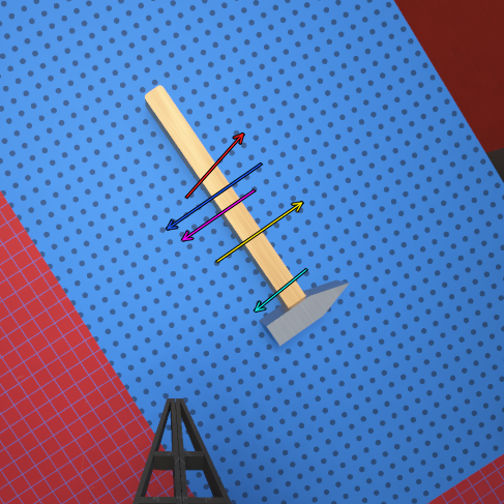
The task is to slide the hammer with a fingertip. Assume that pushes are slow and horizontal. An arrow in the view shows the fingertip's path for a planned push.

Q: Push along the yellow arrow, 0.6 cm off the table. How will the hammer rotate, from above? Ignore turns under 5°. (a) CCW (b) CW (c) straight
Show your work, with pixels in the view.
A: The push goes from (217, 261) to (301, 202).
In the view, it goes mostly right.
The center of mass is at (286, 294).
The push's line passes above the center of mass.
Pushing right, above the center of mass, turns it clockwise.
Answer: b
